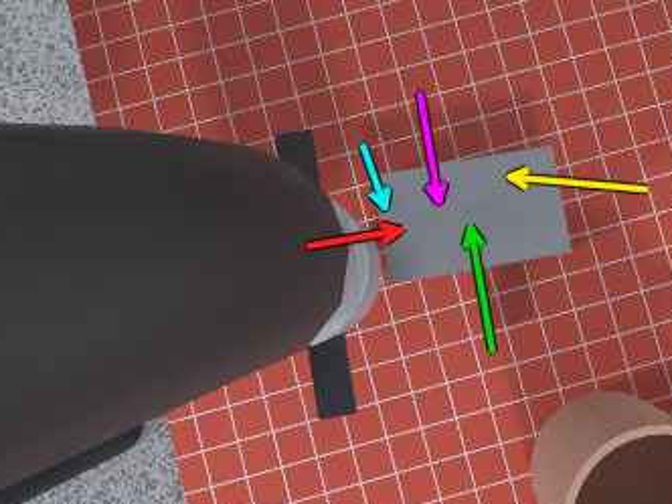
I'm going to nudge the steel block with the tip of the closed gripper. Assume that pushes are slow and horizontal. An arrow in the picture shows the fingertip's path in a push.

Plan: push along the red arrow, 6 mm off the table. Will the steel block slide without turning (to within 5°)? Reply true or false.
true
